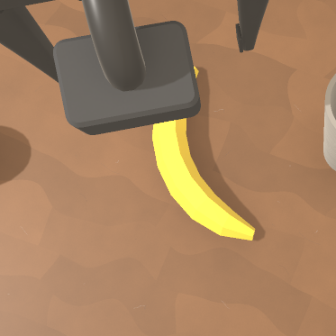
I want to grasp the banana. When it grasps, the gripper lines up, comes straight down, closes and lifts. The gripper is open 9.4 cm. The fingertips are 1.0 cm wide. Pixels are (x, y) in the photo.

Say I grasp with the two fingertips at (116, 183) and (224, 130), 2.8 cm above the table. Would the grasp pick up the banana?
No.
